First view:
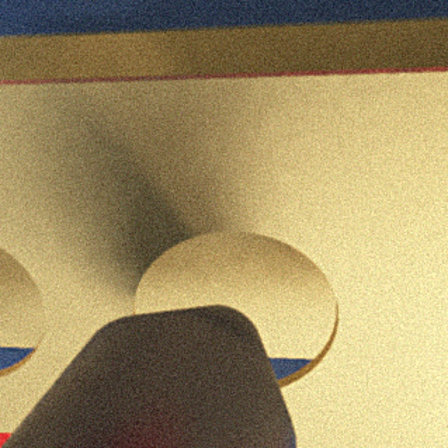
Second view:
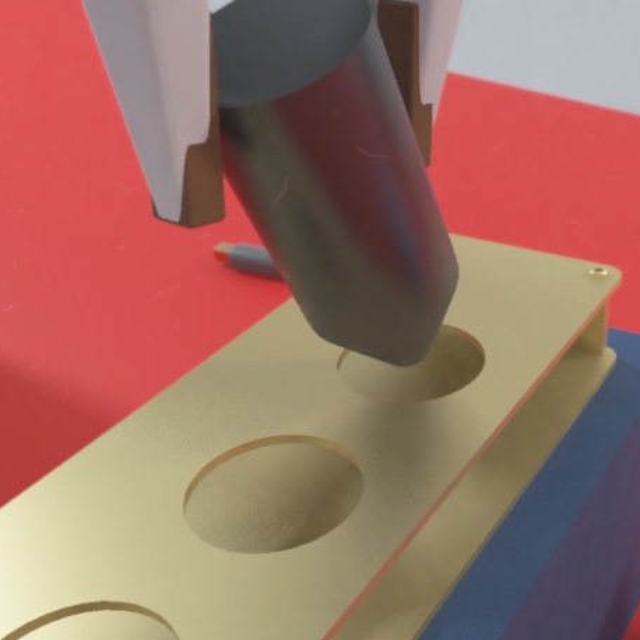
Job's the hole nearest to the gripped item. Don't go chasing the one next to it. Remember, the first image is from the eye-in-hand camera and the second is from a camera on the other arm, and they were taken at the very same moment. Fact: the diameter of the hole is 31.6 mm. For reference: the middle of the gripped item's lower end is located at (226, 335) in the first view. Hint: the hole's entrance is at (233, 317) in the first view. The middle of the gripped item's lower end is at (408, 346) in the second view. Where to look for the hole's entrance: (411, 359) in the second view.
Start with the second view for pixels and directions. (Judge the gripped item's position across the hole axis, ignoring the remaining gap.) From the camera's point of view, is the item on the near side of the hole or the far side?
The near side.
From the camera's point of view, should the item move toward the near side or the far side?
Toward the far side.
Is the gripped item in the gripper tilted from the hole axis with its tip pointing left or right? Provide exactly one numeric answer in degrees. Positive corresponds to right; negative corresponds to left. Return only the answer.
+13
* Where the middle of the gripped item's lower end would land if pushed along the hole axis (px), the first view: (225, 318)
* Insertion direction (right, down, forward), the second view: [0.03, 0.81, 0.58]
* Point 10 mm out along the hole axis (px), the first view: (236, 359)
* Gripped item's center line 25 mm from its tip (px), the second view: (370, 262)
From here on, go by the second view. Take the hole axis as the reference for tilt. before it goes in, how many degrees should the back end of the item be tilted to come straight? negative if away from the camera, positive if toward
-17°
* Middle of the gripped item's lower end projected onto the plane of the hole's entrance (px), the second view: (409, 362)
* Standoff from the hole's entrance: 4 mm
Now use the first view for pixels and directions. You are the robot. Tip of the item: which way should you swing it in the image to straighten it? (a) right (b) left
b
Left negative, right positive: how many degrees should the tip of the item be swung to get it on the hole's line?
-21°
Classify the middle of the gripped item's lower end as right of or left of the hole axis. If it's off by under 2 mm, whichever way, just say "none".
none
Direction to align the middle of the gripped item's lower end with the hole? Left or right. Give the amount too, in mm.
1 mm right
